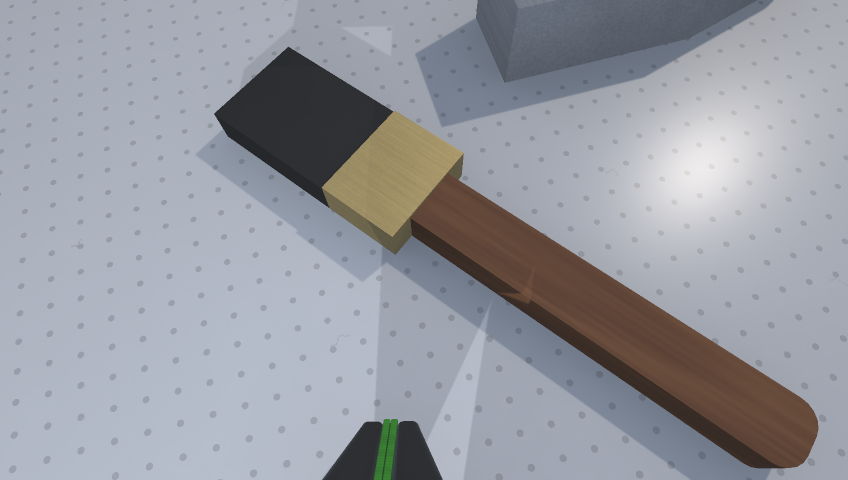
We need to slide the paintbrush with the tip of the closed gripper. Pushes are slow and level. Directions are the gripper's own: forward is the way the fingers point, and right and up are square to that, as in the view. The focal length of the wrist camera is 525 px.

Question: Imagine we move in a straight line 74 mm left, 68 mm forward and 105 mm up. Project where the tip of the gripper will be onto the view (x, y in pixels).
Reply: (181, 55)

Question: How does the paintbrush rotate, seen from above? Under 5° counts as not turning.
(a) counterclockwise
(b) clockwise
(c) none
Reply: c
